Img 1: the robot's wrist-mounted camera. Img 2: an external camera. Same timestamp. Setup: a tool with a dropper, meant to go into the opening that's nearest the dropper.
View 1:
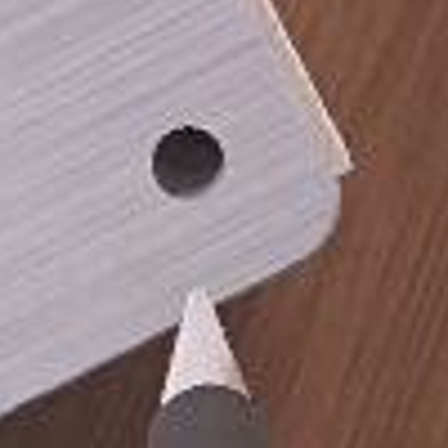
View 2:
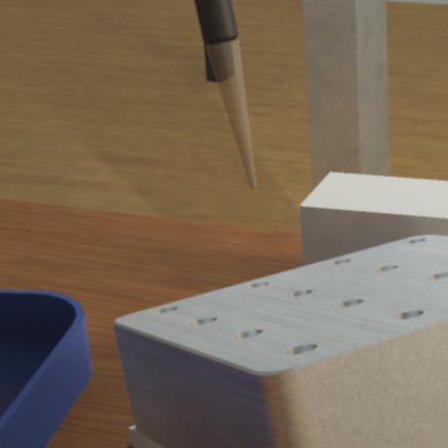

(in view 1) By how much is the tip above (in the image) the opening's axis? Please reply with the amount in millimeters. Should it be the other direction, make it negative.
-3
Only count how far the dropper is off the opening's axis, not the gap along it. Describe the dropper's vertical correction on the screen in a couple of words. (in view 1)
Move it up
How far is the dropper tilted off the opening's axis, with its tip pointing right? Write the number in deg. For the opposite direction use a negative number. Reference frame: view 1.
-3
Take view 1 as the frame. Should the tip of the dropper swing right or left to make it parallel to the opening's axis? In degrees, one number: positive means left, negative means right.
-3
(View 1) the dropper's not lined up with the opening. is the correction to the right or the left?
to the left
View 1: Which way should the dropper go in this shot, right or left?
It should go left.
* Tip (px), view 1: (198, 295)
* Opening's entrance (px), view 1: (188, 163)
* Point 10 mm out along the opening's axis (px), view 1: (184, 183)
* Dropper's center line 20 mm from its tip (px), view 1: (203, 375)
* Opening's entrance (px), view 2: (301, 349)
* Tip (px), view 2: (253, 187)
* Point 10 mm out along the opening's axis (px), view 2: (293, 307)
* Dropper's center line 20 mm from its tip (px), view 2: (234, 98)
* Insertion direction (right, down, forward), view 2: [0.16, 0.97, 0.15]
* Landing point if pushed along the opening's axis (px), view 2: (286, 354)
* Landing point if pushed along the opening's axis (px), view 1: (212, 196)
